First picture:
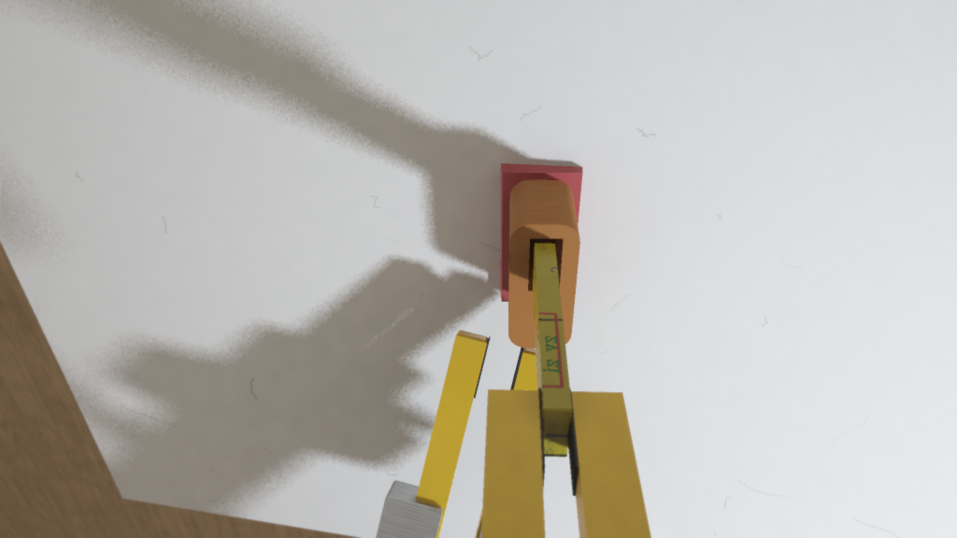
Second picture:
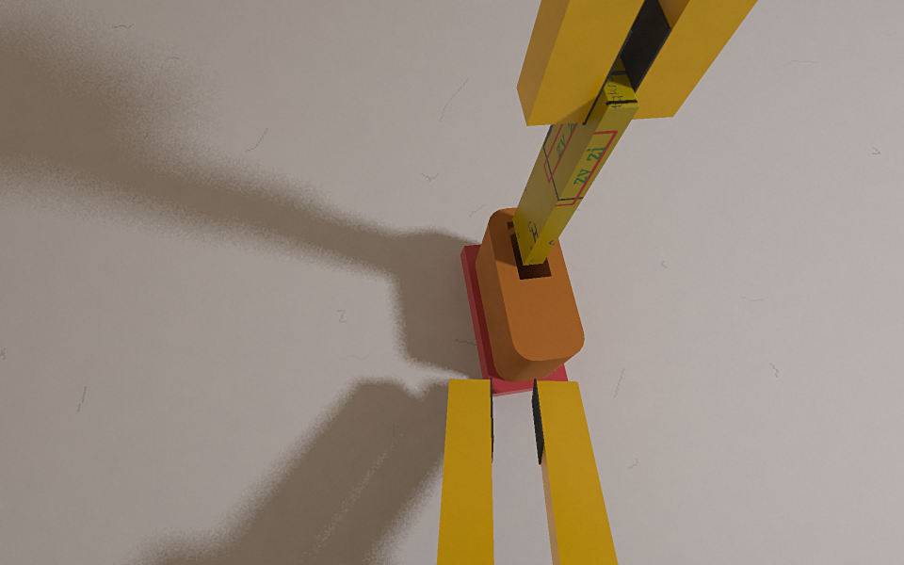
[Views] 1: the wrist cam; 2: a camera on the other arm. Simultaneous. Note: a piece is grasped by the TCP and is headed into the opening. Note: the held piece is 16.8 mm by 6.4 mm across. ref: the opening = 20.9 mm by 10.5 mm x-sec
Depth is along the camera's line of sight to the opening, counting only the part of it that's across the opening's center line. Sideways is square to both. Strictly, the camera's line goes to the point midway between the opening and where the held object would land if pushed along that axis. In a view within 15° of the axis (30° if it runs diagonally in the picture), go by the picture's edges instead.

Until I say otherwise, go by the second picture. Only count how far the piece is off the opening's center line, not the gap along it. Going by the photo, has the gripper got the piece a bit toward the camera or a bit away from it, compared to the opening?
A bit away from the camera, 1.0 mm.
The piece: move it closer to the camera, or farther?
Closer
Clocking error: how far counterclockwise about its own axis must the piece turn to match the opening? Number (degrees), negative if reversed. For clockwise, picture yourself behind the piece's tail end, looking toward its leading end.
0.0
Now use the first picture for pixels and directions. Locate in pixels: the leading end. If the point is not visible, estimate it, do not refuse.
(543, 264)
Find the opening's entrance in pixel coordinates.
(545, 265)
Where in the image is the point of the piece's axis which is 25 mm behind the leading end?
(547, 313)
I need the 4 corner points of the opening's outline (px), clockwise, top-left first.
(530, 238), (563, 238), (559, 291), (528, 290)
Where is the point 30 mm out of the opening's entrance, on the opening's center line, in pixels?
(549, 325)
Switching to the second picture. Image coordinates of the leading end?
(527, 241)
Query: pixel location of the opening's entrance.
(528, 248)
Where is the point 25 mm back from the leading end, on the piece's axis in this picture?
(548, 198)
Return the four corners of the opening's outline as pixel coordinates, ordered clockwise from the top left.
(506, 222), (537, 219), (551, 276), (519, 279)
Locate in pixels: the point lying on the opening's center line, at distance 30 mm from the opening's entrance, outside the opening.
(555, 197)
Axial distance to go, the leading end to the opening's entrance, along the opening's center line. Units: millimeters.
1.9 mm
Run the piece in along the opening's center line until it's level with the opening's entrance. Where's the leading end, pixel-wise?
(525, 244)
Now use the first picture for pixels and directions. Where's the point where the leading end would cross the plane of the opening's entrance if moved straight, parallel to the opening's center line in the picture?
(543, 261)
